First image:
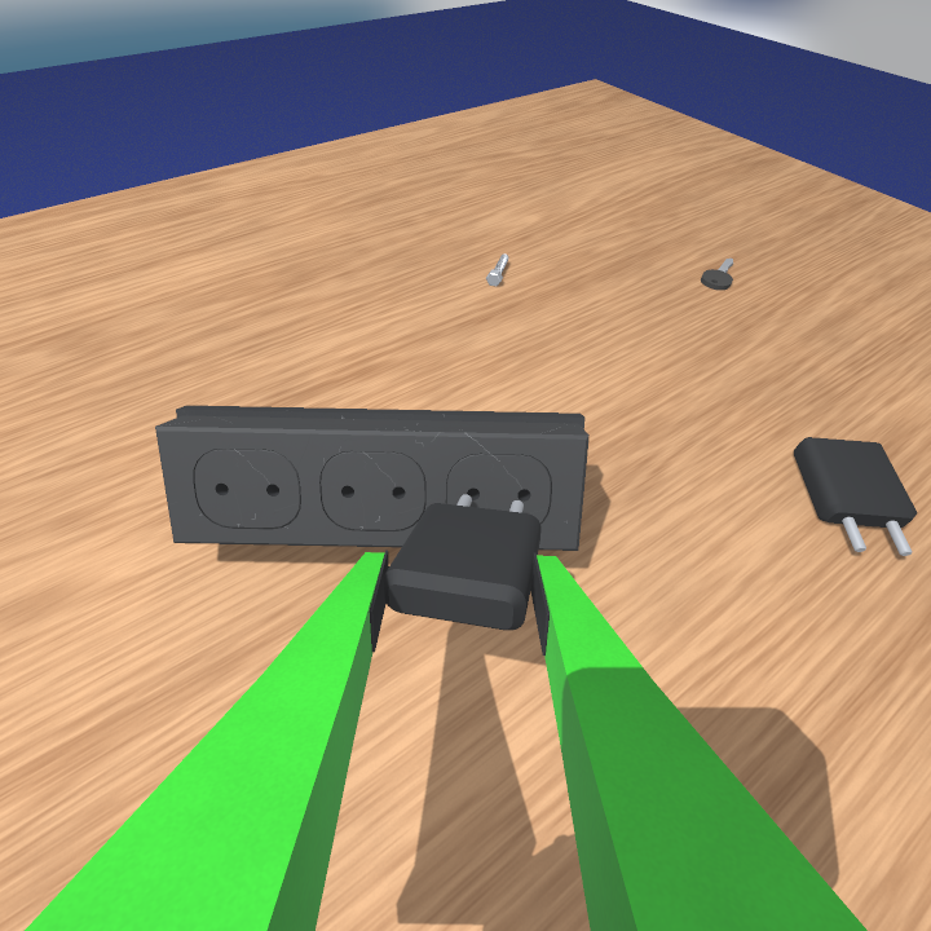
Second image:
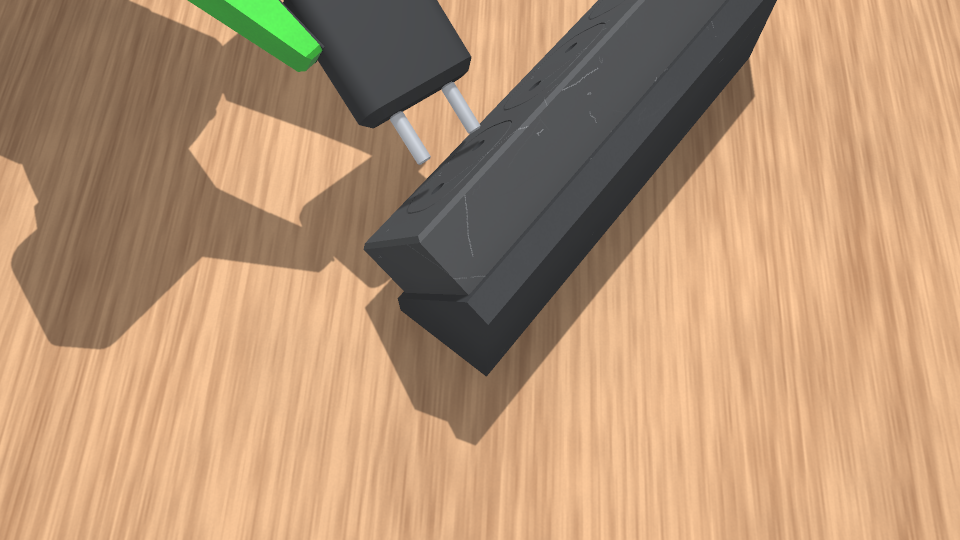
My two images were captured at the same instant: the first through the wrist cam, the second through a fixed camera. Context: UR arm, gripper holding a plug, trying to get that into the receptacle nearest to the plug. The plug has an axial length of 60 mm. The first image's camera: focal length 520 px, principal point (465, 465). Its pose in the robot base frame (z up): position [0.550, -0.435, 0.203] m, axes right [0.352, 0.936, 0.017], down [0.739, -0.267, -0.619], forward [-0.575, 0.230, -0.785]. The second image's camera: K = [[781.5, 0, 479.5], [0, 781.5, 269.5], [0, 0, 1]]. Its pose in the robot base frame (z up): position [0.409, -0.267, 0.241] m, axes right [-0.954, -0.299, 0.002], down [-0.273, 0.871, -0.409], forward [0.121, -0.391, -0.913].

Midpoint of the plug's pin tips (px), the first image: (491, 502)
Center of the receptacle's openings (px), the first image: (498, 494)
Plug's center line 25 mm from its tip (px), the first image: (477, 537)
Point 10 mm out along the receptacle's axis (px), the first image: (500, 504)
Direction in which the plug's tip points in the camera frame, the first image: [0.23, -0.39, 0.89]
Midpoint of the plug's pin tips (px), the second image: (450, 146)
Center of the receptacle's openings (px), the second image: (458, 166)
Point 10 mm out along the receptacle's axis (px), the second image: (435, 141)
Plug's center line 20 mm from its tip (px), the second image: (413, 87)
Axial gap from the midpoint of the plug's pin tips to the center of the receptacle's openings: 5.7 mm
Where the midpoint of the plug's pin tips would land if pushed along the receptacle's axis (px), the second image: (463, 160)
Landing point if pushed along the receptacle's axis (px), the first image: (491, 496)
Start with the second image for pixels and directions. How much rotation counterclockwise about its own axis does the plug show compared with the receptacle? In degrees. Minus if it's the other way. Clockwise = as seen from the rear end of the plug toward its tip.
0
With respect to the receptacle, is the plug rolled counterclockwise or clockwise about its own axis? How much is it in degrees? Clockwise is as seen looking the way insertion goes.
0 degrees
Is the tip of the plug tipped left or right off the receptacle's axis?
Left
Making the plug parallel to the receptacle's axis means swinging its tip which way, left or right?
Right
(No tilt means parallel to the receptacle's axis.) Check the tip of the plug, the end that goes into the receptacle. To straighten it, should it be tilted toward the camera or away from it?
Away from it
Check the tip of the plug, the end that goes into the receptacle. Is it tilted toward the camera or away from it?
Toward the camera
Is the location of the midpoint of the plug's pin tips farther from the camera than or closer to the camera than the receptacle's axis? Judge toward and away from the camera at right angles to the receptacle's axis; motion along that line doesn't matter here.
Farther
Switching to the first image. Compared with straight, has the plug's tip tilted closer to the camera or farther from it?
Closer to the camera.
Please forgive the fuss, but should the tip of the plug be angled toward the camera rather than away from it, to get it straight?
No
